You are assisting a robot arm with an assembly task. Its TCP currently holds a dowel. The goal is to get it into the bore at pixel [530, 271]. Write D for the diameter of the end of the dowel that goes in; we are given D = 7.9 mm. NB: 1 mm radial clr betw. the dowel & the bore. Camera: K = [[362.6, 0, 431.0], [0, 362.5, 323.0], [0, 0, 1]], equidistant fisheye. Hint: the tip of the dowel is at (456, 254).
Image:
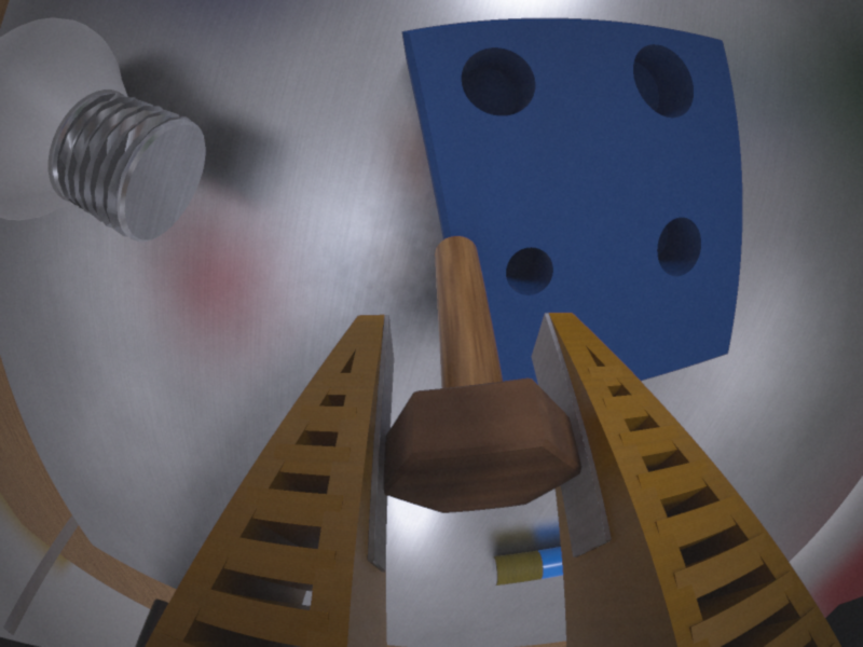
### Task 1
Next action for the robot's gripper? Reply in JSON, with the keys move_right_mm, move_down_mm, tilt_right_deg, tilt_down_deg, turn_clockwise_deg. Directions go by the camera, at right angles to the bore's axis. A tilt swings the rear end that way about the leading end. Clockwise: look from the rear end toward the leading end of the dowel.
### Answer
{"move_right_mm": 14.9, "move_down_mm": 3.6, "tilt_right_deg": 0, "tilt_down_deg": -22, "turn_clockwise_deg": 0}
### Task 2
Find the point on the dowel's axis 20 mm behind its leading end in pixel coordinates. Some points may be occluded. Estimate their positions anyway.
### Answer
(466, 333)
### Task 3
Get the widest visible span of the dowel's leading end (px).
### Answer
42
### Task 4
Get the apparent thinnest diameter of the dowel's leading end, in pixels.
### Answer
35
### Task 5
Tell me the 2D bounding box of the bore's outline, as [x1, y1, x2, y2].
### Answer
[505, 247, 553, 295]
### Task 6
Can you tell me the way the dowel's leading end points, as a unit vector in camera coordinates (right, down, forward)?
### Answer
[-0.02, -0.71, 0.71]
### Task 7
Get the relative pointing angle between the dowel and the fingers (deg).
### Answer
0.0
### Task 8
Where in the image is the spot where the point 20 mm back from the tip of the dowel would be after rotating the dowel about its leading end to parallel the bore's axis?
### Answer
(469, 286)
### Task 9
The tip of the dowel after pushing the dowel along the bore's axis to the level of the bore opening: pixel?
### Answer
(455, 252)
